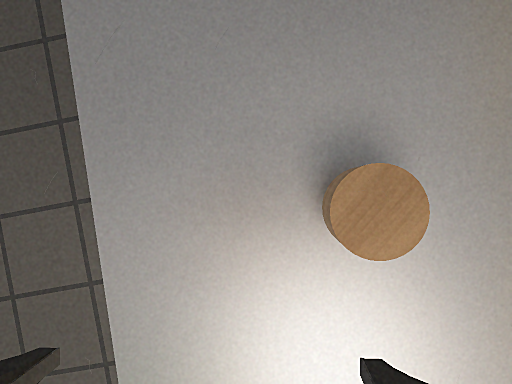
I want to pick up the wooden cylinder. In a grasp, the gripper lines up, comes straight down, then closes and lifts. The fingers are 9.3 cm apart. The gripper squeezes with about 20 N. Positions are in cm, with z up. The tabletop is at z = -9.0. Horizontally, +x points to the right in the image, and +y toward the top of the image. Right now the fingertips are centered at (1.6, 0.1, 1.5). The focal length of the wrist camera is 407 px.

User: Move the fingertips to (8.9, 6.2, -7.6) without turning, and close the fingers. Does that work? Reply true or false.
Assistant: false

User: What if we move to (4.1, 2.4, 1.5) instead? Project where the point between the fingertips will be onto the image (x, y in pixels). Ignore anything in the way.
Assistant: (289, 287)

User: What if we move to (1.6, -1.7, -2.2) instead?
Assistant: (223, 366)

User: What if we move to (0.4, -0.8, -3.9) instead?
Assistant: (203, 328)

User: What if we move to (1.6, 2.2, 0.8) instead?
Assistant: (210, 288)

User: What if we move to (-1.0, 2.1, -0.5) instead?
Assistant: (145, 279)

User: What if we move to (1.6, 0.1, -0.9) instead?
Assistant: (218, 332)

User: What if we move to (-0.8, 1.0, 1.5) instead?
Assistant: (131, 330)
